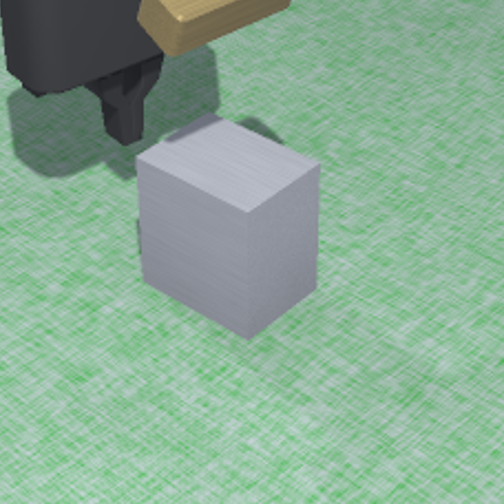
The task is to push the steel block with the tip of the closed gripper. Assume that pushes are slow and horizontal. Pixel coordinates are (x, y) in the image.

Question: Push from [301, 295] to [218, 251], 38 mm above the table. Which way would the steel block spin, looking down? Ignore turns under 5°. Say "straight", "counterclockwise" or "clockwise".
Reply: clockwise
